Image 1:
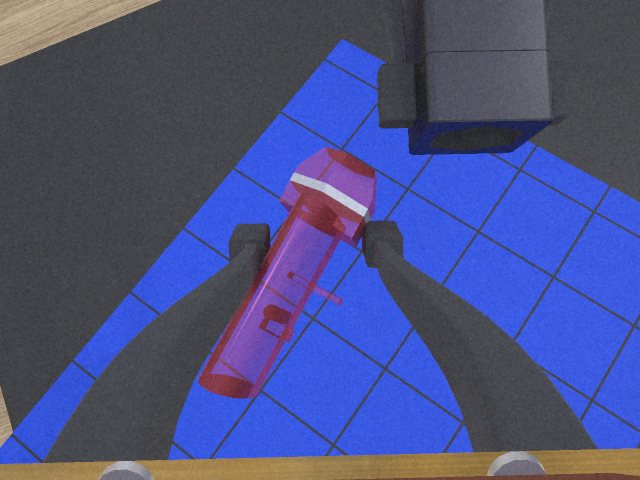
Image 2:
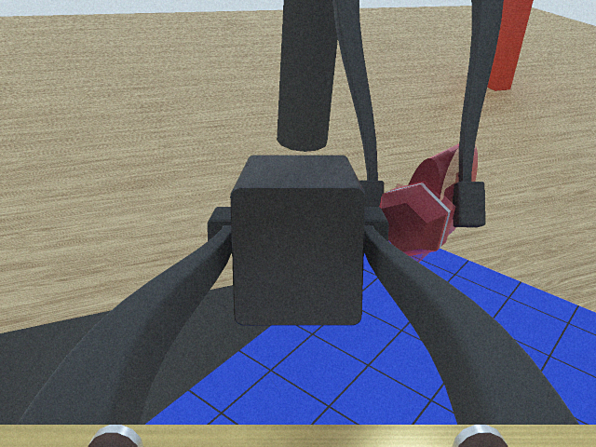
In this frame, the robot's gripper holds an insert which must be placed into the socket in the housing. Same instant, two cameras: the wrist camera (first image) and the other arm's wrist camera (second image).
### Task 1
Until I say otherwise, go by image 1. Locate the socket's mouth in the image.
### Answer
x=475, y=139
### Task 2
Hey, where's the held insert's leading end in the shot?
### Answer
x=351, y=163
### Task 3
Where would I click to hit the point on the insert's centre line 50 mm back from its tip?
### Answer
x=261, y=328
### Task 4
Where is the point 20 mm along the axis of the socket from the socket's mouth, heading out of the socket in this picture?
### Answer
x=478, y=215
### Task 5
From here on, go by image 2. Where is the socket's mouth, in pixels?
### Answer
x=297, y=209
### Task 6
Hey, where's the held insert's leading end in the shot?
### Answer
x=400, y=228
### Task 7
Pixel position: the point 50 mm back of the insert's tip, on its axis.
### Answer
x=446, y=196
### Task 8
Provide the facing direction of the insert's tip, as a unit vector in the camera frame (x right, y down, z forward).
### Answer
[-0.50, 0.24, -0.83]
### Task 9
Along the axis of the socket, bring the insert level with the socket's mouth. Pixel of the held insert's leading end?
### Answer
x=402, y=232
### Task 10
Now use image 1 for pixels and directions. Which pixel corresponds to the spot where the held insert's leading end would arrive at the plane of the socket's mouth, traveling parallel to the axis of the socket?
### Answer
x=351, y=148
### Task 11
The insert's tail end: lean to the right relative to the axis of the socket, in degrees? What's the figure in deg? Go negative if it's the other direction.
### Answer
-29
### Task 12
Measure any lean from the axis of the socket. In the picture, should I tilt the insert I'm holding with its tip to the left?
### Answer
Yes
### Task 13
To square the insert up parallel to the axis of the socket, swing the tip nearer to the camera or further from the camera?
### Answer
nearer
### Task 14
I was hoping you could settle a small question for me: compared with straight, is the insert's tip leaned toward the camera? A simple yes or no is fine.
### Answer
No
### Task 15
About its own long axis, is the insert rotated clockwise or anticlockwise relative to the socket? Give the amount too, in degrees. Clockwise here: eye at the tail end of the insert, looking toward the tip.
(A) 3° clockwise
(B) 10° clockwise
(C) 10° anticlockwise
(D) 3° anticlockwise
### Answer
C
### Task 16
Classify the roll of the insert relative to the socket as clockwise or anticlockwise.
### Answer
anticlockwise
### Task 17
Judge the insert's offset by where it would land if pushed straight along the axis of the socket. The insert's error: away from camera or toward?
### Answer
Away from the camera.
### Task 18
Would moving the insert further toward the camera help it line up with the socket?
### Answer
Yes
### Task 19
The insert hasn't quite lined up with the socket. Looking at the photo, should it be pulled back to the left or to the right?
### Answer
It should be pulled back to the right.
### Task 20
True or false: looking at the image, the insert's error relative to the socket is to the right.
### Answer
False
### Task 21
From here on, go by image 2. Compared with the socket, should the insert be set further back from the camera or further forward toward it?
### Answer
Further forward
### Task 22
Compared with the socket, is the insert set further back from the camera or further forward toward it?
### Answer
Further back
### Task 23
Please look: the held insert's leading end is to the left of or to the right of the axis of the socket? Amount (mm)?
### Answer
right, 27.9 mm
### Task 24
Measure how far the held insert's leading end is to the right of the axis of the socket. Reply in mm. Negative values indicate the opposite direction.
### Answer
27.9
